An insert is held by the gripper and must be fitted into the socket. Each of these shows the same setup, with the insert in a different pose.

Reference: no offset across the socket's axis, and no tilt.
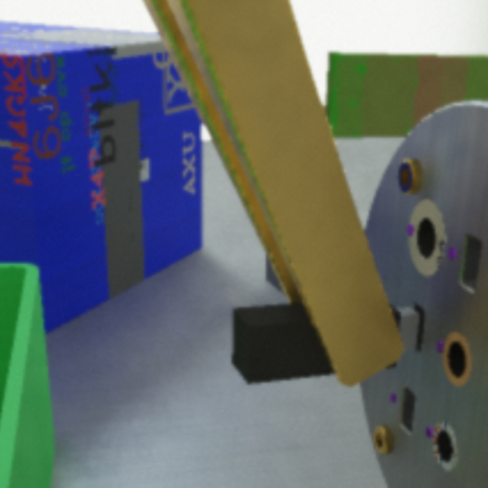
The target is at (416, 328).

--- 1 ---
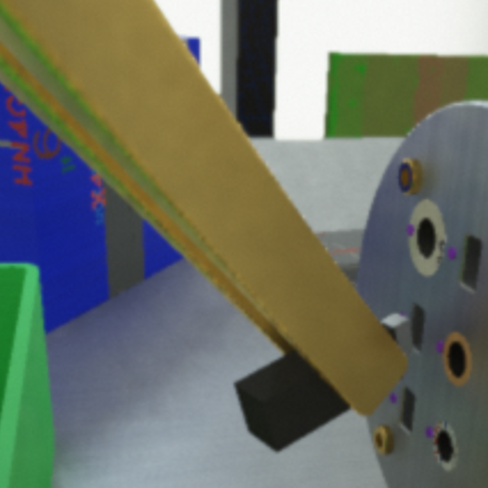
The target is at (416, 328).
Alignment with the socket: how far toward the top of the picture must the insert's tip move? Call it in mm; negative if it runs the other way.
1
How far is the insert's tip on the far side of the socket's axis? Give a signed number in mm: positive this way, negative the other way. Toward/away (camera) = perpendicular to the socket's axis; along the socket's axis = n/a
-1
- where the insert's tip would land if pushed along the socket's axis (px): (419, 330)

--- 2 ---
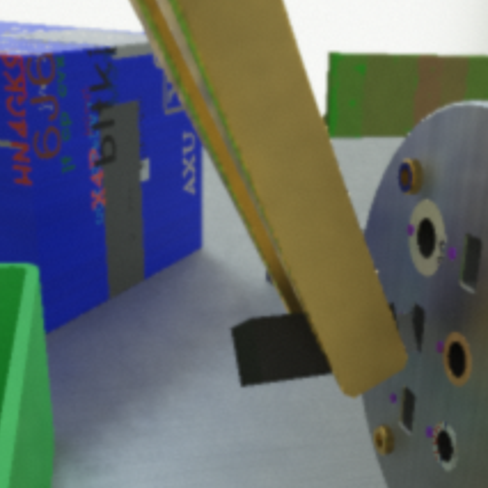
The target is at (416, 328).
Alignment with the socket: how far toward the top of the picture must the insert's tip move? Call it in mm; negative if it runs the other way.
1
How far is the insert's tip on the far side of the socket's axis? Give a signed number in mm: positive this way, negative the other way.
1
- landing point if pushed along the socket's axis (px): (413, 332)

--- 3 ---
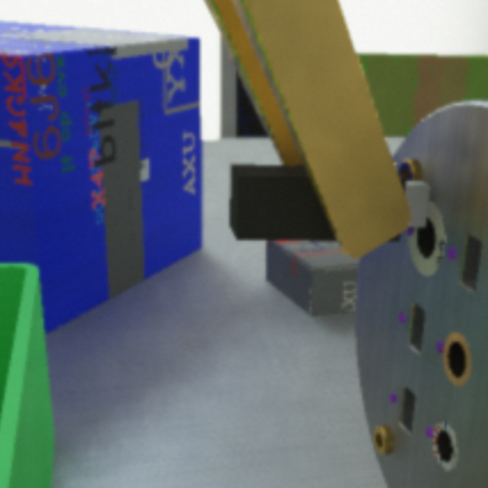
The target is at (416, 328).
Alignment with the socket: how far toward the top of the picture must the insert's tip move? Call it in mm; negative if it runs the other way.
-21
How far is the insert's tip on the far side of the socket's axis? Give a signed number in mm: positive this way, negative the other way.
-6
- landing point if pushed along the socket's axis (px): (427, 204)

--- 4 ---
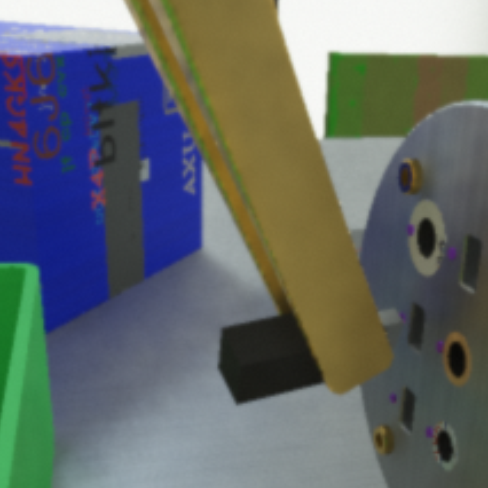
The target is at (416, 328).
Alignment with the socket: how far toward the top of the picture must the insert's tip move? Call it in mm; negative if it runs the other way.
0
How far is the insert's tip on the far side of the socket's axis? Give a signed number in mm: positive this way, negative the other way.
4
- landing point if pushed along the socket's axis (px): (406, 326)

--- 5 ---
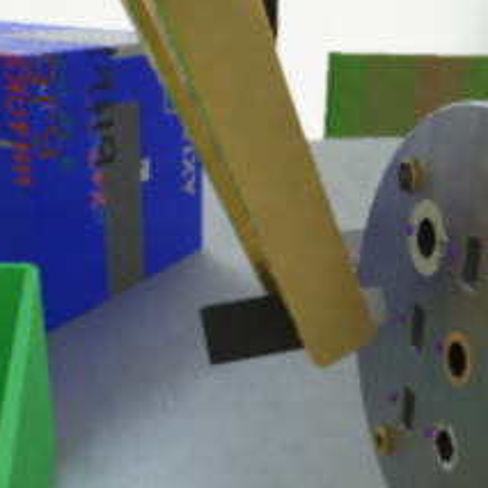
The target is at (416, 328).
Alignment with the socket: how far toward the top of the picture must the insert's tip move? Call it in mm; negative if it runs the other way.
-5
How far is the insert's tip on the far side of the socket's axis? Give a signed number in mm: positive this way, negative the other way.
5
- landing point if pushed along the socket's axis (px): (401, 303)

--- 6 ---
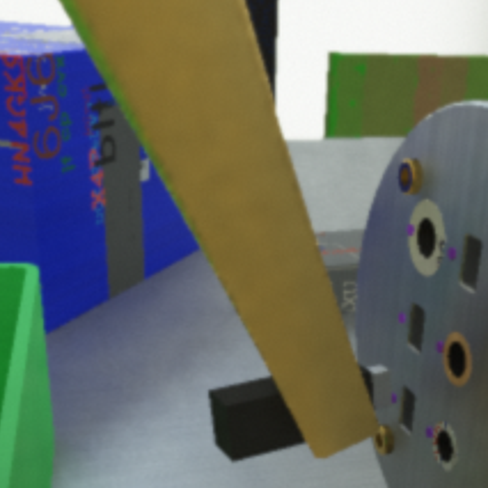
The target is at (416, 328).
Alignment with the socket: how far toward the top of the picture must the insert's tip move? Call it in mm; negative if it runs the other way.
10
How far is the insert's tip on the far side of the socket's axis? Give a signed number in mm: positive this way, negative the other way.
4
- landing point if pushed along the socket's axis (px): (410, 382)

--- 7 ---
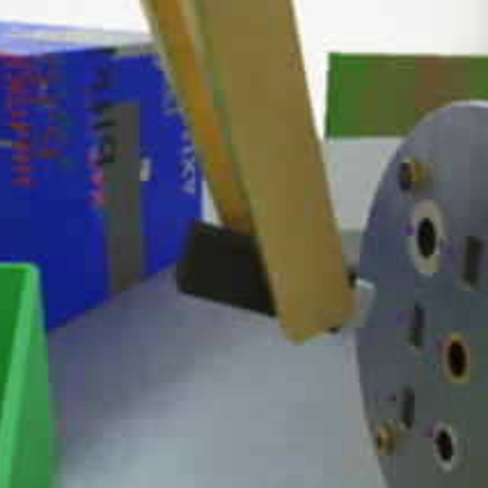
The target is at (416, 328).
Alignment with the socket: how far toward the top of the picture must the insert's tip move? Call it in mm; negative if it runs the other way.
-5
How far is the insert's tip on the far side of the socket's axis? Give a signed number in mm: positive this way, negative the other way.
-3
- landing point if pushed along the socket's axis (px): (422, 300)
